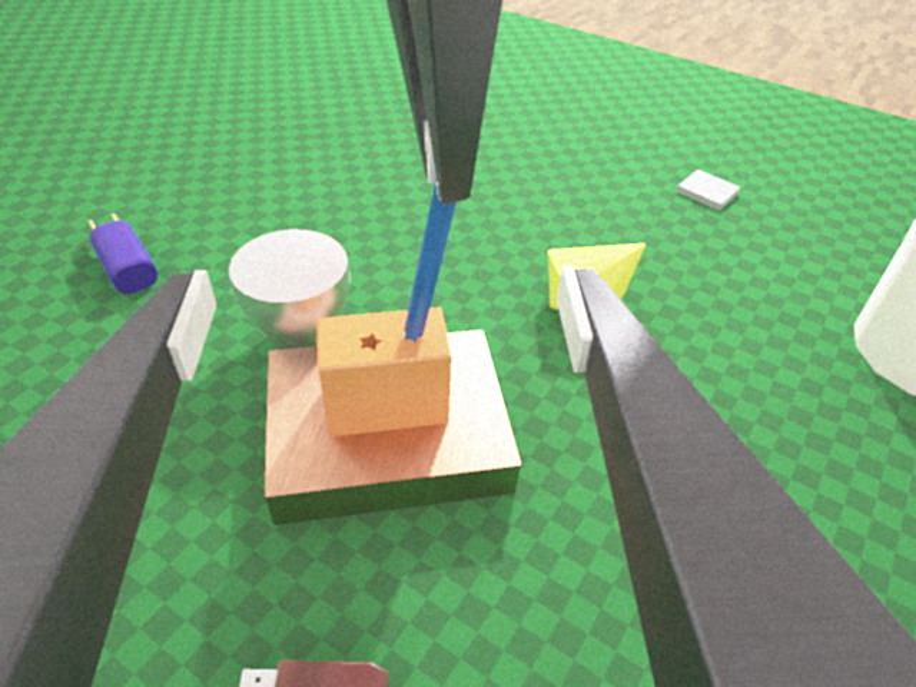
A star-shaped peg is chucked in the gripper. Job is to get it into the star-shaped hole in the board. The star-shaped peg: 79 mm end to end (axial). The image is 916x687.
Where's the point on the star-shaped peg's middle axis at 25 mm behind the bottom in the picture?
[423, 288]
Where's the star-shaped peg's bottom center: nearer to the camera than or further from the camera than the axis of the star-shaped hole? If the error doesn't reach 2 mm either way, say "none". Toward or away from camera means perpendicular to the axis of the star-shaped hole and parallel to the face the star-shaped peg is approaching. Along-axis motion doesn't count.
none
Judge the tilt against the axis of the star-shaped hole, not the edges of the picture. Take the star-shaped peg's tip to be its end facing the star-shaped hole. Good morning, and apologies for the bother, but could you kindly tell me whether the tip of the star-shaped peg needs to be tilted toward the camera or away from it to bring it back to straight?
Toward
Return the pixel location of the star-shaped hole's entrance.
[370, 342]
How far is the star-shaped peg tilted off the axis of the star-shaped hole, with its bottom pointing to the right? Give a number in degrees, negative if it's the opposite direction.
-9
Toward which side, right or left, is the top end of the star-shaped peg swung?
right
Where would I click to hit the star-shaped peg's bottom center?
[412, 335]
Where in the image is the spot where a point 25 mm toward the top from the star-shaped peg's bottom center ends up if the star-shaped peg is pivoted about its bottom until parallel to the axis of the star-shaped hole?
[411, 286]
